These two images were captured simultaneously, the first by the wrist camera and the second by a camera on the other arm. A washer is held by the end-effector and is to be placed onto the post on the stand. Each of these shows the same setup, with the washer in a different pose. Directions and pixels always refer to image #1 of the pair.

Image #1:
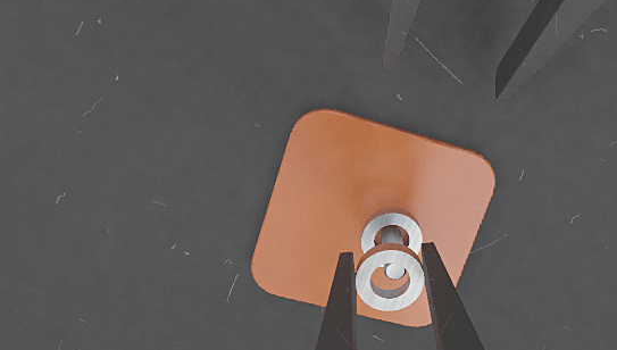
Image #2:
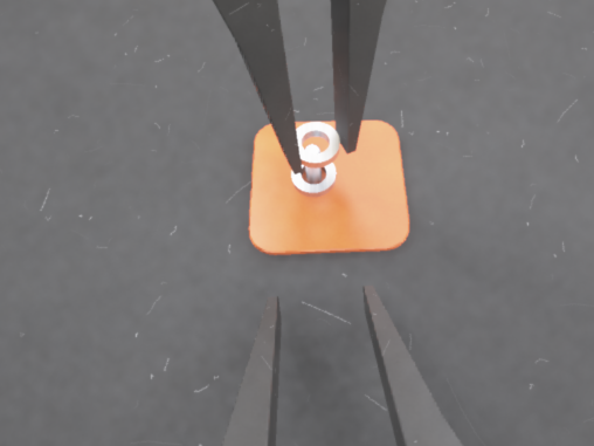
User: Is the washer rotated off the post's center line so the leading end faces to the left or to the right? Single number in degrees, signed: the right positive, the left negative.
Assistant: +1
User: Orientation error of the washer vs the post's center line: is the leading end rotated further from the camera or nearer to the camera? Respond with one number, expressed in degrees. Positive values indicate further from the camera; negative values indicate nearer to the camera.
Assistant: 0

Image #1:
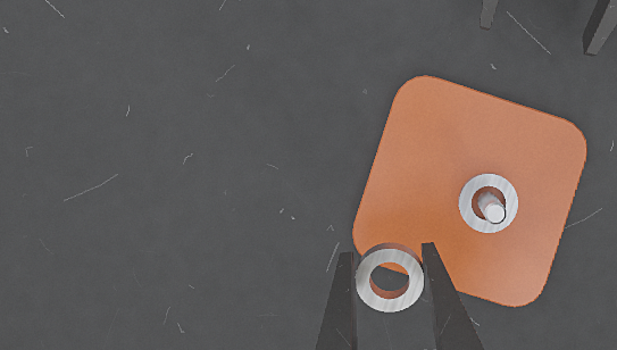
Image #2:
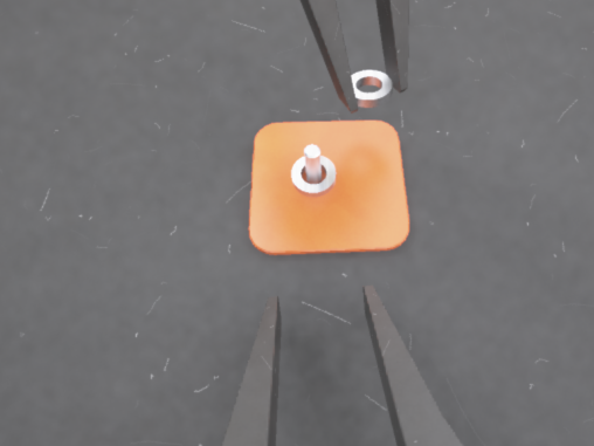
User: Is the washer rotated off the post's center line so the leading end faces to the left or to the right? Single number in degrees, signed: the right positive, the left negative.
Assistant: 0
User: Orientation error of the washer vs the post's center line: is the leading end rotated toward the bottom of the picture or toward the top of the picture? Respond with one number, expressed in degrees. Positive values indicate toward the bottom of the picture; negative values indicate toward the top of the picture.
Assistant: -11
